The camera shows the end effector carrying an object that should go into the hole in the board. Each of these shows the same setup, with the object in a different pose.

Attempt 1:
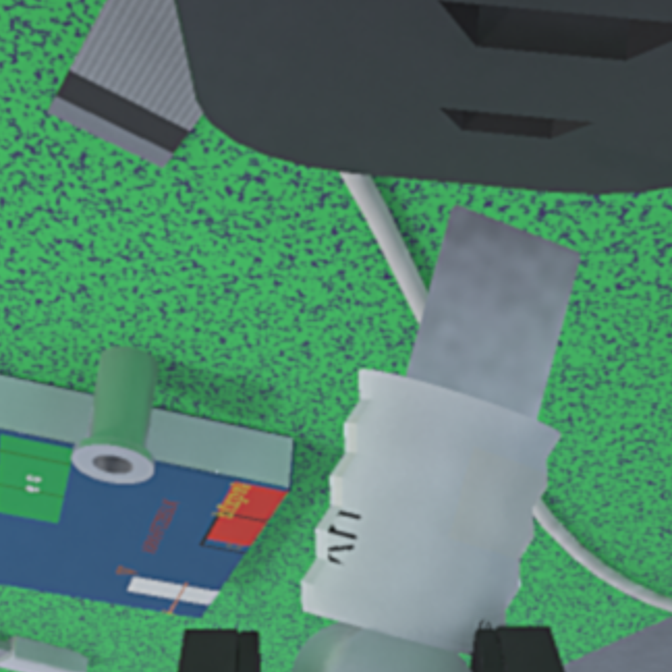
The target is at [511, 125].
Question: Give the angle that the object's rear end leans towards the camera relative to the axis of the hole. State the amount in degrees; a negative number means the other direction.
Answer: 4

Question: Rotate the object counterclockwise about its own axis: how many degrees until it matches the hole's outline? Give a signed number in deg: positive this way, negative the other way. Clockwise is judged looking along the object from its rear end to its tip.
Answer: 15

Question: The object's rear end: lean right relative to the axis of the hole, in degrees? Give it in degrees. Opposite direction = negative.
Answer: -9

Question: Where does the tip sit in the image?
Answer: [508, 233]

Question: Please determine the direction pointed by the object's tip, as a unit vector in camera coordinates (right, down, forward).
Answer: [0.26, -0.96, 0.01]

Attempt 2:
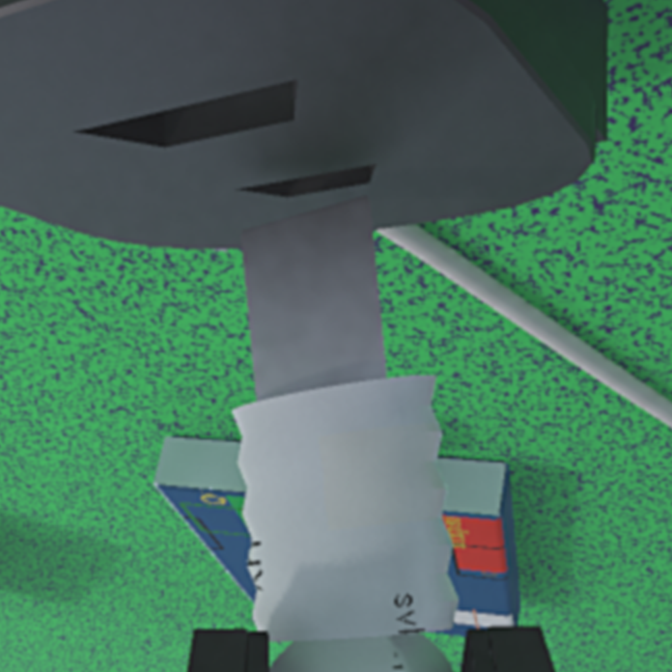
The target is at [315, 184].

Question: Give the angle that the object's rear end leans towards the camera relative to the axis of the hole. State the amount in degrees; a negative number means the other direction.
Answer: 3

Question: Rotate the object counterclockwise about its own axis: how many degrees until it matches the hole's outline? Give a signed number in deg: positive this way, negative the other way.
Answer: 1

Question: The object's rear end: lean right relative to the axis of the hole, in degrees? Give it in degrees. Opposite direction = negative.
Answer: 5

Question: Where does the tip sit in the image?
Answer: [313, 218]

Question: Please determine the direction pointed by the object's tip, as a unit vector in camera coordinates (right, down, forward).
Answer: [-0.10, -1.00, 0.00]

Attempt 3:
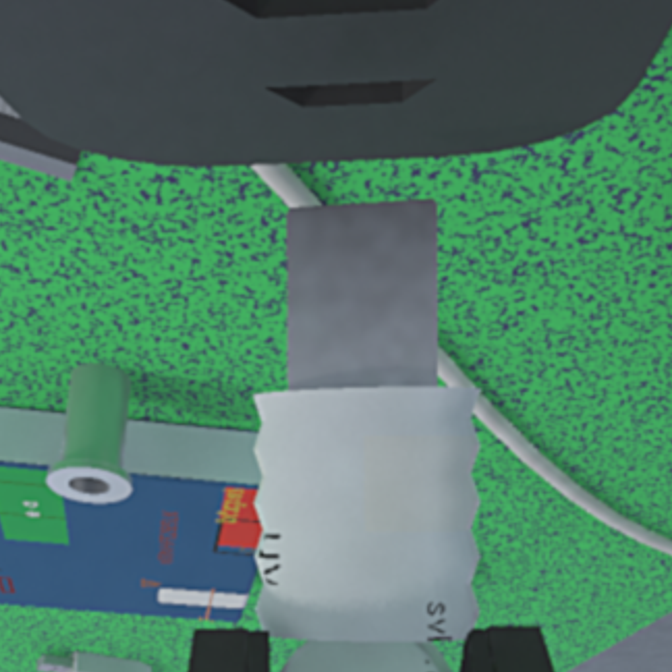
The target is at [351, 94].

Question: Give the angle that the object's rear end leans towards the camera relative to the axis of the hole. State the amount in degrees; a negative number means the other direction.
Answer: 0

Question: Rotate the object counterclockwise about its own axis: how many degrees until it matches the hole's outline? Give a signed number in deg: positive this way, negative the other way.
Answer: -5

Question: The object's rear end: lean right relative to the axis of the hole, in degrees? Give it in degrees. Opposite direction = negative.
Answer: 0

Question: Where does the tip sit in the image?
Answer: [363, 208]

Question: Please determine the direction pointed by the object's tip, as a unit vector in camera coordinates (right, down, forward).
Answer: [-0.01, -1.00, -0.06]

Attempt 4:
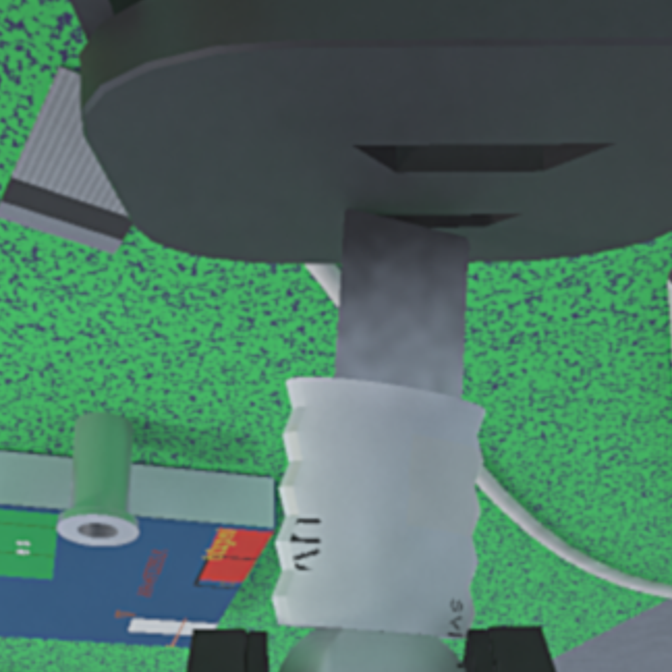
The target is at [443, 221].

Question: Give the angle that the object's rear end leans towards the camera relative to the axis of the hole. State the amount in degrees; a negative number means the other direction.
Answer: 9

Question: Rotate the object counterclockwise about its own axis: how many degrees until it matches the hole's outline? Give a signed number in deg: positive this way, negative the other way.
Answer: 22

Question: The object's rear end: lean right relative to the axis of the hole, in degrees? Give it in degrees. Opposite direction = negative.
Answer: -3

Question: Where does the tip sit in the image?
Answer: [398, 230]

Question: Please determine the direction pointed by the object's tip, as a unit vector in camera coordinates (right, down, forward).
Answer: [0.06, -0.99, 0.09]

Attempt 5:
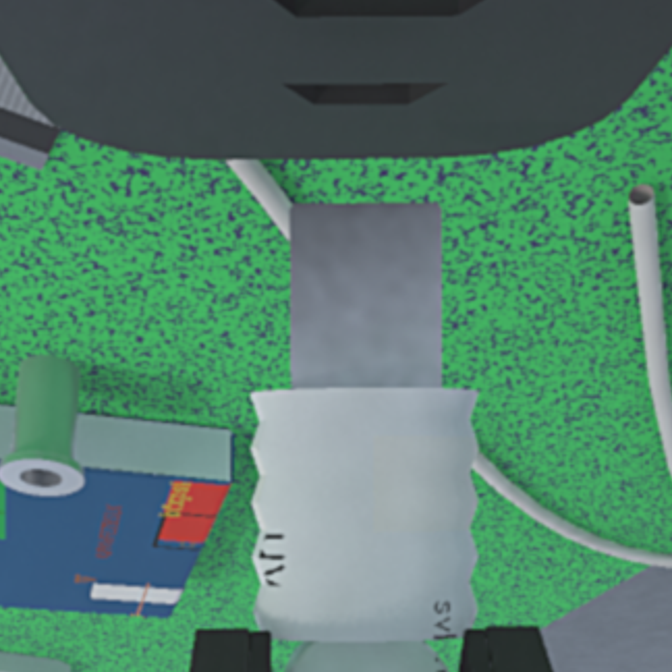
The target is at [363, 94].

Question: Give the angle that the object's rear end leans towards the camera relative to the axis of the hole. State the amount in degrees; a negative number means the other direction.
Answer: 0

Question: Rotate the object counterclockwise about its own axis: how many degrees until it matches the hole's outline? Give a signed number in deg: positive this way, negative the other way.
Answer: 0

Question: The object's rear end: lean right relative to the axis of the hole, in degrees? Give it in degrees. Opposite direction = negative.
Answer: 0

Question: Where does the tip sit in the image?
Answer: [363, 208]

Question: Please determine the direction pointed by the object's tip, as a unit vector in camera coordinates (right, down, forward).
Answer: [-0.01, -1.00, -0.06]

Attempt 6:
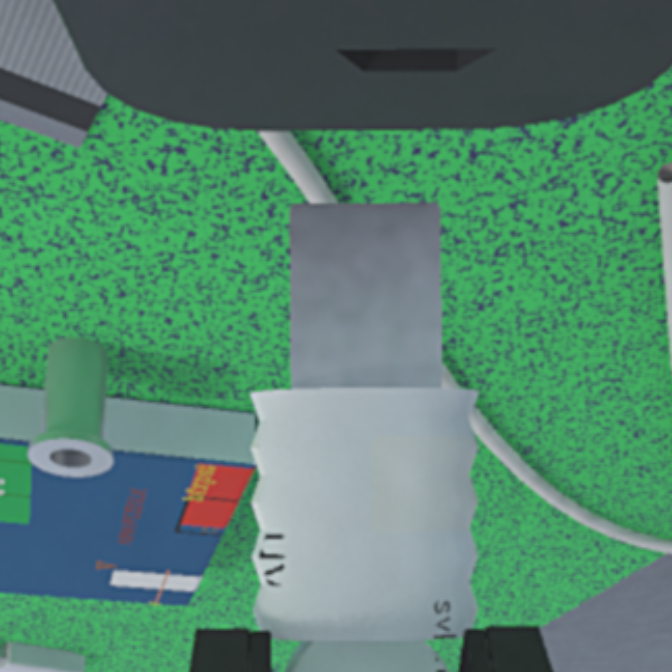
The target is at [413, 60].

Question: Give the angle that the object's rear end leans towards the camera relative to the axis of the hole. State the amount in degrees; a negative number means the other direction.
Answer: 0

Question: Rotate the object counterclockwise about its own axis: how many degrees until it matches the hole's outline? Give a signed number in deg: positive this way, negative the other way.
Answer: 0

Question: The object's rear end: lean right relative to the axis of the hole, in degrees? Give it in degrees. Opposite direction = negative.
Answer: 0

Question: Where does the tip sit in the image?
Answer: [363, 209]

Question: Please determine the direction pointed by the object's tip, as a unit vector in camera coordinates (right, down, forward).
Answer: [-0.01, -1.00, -0.06]

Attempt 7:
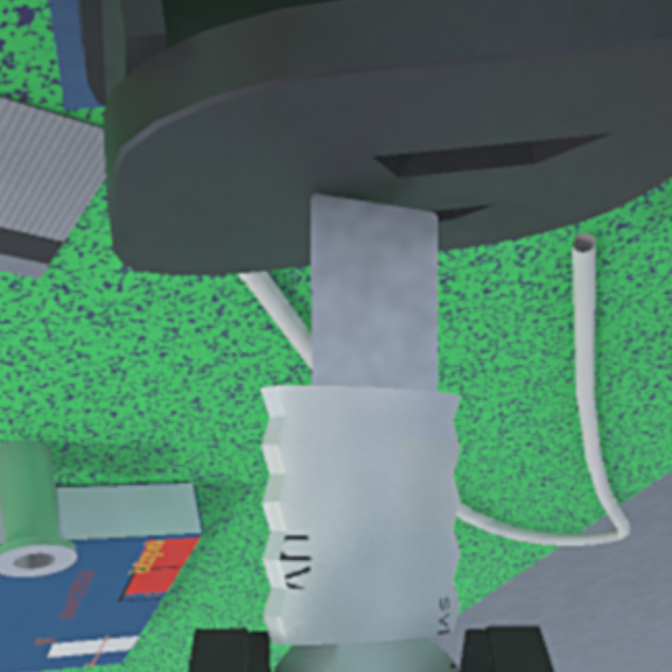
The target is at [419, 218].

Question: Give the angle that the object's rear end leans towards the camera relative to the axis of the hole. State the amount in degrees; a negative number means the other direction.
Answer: 2

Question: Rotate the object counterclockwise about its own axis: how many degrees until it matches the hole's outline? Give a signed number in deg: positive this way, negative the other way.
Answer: 20

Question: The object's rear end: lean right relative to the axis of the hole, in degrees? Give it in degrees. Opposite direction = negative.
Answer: -7

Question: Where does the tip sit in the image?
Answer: [363, 208]

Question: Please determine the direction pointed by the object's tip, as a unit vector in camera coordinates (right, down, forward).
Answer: [-0.01, -1.00, -0.06]
